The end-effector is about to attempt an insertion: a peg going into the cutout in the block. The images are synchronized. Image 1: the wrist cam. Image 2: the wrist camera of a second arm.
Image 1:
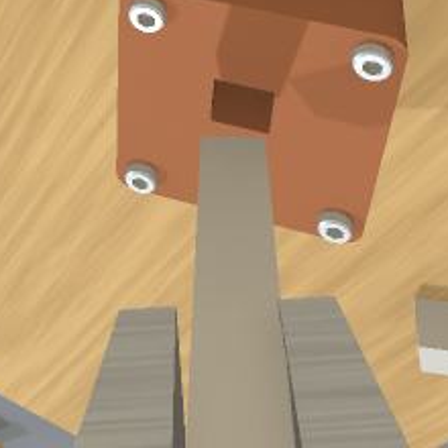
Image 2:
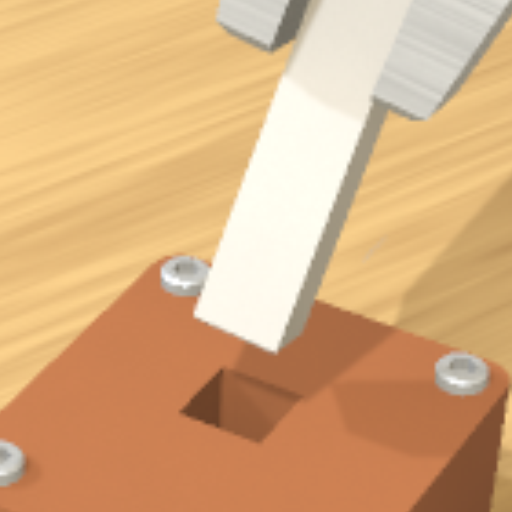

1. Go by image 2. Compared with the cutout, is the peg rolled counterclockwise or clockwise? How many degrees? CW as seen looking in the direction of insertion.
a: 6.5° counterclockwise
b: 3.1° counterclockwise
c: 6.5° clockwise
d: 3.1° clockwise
a
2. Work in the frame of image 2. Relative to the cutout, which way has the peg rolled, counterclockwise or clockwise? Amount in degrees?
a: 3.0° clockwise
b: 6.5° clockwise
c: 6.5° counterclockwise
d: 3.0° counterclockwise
c
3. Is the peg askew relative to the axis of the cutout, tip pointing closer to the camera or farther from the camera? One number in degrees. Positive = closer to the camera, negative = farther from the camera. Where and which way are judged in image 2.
17.8
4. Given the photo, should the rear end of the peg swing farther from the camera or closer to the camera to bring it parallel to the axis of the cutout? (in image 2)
closer
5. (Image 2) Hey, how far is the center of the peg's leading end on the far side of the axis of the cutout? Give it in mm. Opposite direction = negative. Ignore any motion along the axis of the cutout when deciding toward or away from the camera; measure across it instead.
0.1
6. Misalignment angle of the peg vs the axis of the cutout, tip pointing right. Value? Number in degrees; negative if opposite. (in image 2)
-16.0
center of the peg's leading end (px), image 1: (233, 166)
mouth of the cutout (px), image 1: (241, 106)
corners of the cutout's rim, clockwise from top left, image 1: (214, 79), (275, 92), (269, 134), (210, 120)
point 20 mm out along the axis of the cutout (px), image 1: (224, 221)
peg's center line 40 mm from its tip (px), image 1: (238, 411)
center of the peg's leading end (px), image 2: (247, 327)
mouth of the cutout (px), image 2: (241, 404)
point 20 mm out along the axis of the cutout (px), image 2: (250, 266)
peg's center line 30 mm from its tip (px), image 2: (337, 89)
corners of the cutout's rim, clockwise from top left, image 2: (222, 366), (303, 395), (260, 444), (178, 413)
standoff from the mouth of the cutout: 11.3 mm
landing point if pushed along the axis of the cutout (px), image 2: (241, 403)
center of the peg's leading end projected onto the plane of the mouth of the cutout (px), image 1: (242, 106)
